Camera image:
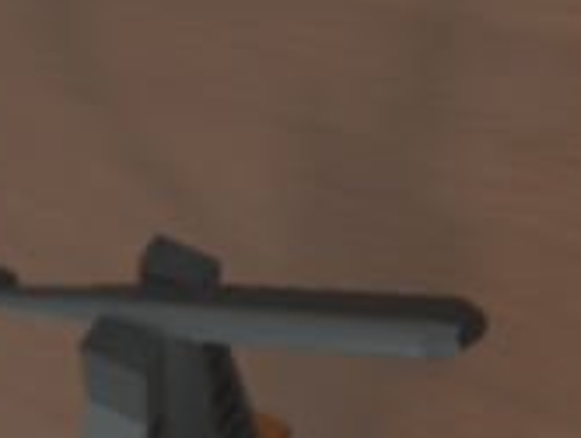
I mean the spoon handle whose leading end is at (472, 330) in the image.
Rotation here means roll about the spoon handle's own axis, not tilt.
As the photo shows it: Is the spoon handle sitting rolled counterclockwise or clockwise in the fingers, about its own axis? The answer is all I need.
clockwise

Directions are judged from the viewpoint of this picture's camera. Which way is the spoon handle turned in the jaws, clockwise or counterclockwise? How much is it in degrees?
26° clockwise

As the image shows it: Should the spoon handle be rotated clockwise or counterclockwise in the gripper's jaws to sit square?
counterclockwise

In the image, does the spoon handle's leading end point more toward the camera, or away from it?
toward
